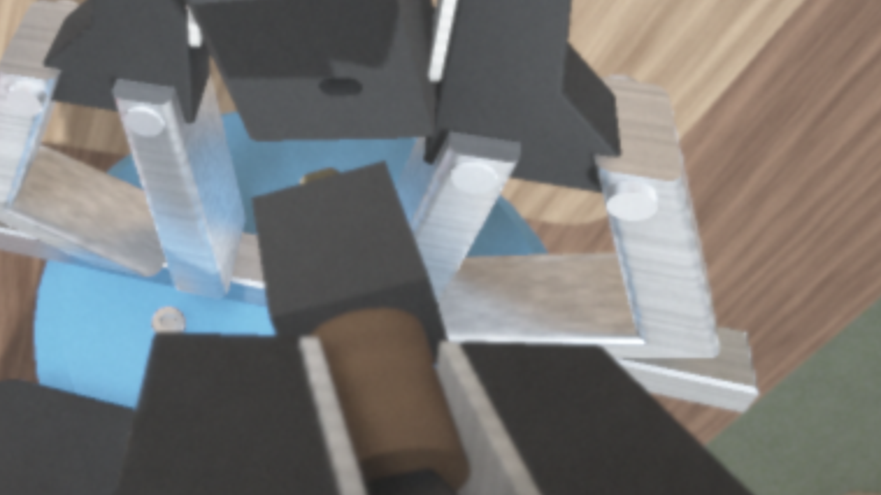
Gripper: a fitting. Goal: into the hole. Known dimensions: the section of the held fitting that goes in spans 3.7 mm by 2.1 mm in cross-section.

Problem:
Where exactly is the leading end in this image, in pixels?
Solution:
[320, 179]

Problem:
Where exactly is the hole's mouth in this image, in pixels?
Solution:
[340, 87]

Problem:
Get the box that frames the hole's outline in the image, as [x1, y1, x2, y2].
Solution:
[318, 77, 362, 96]

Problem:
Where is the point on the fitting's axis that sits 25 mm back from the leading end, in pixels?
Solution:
[382, 413]

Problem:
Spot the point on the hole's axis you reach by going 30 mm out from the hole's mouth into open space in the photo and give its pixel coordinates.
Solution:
[296, 390]

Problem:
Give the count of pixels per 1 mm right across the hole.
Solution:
10.7

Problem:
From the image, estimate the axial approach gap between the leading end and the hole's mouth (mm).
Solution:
11.8 mm

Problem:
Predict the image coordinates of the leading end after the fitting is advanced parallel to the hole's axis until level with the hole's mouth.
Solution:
[336, 77]

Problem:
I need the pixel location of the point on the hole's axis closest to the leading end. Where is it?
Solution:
[325, 188]

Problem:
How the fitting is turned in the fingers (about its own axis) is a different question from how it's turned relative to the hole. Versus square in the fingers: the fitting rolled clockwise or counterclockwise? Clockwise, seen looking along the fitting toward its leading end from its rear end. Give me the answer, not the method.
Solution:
Counterclockwise

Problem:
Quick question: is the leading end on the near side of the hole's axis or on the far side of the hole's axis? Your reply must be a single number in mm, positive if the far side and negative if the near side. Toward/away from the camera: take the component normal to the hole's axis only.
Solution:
-1.3

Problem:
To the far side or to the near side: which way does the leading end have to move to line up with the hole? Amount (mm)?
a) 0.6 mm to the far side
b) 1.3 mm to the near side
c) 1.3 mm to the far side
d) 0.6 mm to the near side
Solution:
c

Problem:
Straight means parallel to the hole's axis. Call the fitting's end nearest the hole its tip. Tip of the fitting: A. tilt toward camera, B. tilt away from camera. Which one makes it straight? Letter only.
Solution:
A

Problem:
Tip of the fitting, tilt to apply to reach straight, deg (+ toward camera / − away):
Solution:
22°

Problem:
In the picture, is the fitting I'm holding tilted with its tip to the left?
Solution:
Yes

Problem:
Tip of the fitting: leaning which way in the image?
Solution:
Left
